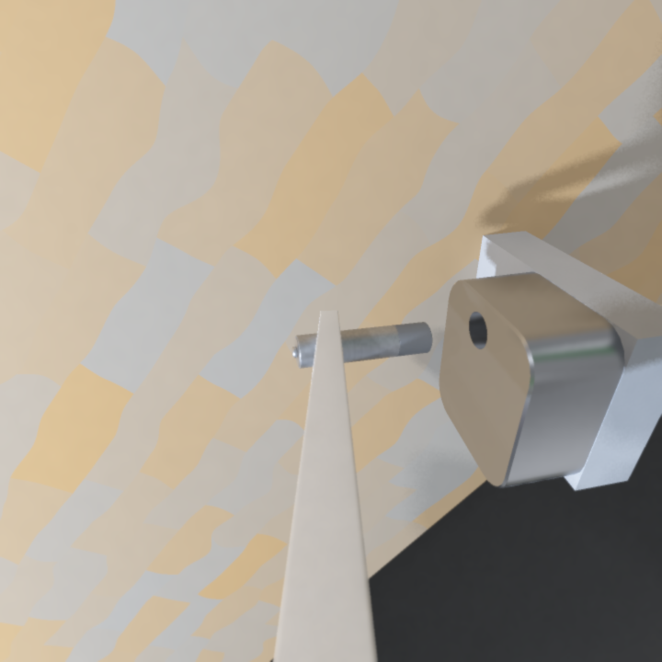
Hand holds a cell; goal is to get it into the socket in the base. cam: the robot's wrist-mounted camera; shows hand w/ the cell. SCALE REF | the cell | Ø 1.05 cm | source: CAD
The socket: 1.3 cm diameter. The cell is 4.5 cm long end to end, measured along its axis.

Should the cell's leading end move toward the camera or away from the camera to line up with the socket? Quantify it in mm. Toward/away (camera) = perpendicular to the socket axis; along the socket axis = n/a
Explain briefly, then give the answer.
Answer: Tip at [426, 337], socket at [477, 330]
Gap along the axis ≈ 18.0 mm
Pushed straight in, it lands at [476, 330]
Its miss has a component of 1.3 px away from the camera
Scale that way ≈ 1.38 px/mm
Offset = 1.3 / 1.38 = 0.9 mm
Final answer: Toward, 0.9 mm
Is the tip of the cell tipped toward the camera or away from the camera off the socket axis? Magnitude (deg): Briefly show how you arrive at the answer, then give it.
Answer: If it were straight, the cell would be seen about 70° from end-on
It's seen about 65° from end-on
Its back end leans 70 - 65 = 5° toward the camera, so its tip points away from the camera
Final answer: Away, 5°
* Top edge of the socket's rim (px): [474, 311]
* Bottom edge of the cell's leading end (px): [427, 352]
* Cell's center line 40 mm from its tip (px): [309, 350]
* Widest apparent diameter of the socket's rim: 38 px
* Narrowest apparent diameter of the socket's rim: 18 px
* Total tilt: 5°
